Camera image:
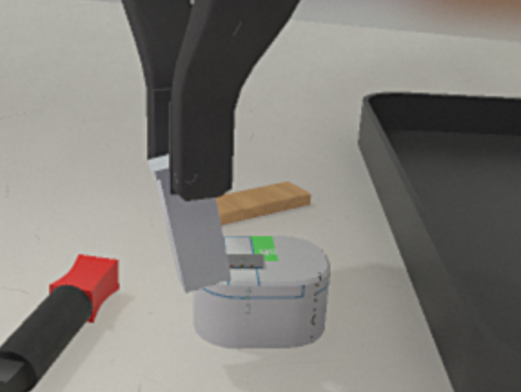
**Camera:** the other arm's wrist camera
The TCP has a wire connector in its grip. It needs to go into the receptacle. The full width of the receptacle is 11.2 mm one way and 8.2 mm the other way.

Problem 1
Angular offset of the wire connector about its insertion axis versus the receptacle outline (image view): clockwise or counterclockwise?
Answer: counterclockwise

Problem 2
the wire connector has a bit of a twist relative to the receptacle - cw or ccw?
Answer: ccw

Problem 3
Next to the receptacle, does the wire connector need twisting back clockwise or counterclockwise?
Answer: clockwise

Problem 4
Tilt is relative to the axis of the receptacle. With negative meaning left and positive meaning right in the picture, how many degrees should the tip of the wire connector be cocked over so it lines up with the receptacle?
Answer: -11°

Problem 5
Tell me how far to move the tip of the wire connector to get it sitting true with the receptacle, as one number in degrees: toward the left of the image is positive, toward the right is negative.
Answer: 11°

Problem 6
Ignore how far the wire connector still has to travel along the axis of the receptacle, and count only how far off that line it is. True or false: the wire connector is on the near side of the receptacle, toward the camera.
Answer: True

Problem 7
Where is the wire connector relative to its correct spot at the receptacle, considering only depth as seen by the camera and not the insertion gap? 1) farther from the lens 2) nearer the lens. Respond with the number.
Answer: 2

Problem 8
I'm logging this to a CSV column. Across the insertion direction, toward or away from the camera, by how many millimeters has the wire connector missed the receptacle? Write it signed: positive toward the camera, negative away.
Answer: 15.1

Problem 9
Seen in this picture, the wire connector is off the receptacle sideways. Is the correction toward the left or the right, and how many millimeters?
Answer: Toward the right, 8.6 mm
